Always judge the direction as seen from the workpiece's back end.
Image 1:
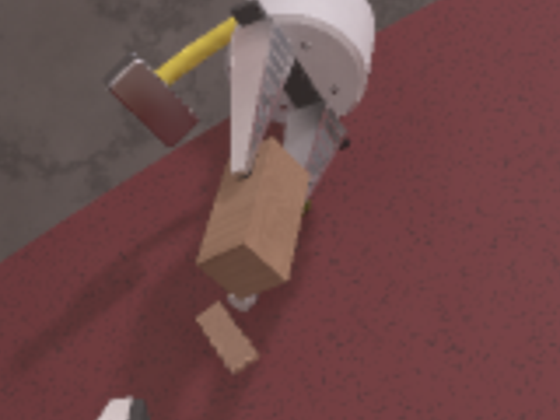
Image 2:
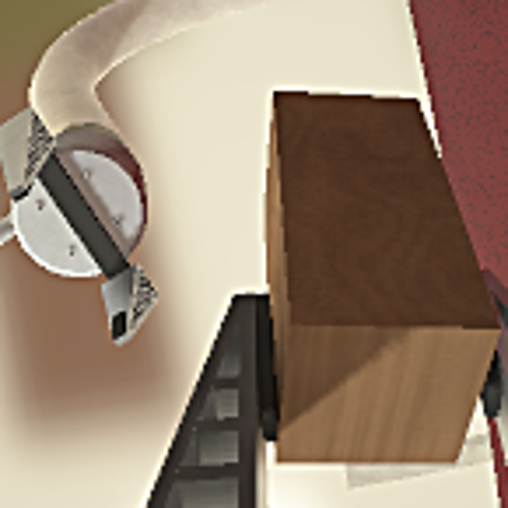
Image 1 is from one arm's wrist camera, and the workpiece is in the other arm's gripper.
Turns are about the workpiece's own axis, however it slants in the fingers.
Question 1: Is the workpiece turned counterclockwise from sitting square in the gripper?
No

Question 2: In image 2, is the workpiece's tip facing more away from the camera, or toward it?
Away
